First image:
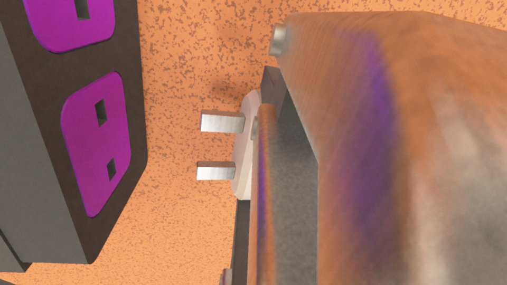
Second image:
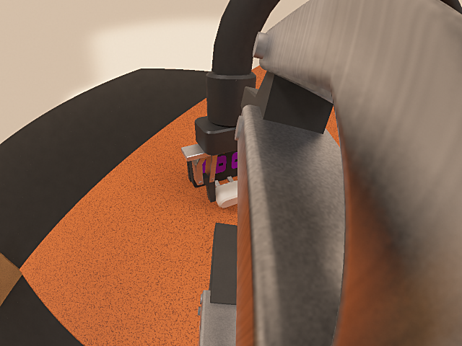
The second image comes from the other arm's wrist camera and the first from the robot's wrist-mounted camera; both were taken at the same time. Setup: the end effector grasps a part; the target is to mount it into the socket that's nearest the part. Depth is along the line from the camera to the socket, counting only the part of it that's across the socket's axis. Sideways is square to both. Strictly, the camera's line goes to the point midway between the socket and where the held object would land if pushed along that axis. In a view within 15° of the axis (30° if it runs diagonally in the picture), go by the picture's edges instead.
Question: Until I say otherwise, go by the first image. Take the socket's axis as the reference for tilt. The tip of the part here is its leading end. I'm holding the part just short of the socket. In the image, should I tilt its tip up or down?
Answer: Up

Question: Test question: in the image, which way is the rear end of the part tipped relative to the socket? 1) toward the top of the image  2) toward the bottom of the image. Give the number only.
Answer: 1

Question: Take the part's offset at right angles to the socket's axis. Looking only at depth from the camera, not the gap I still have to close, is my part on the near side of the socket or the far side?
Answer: It's on the far side.

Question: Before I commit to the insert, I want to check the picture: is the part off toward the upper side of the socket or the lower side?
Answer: It's off toward the upper side in the picture.

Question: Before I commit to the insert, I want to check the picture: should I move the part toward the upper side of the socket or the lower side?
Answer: Move it toward the lower side in the picture.

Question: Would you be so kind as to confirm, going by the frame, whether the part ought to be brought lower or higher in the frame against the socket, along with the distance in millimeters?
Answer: Lower, 2.4 mm

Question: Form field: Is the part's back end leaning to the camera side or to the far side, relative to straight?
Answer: The back end leans 7° to the far side.

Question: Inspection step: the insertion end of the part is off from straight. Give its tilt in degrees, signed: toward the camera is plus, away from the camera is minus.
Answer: 7°
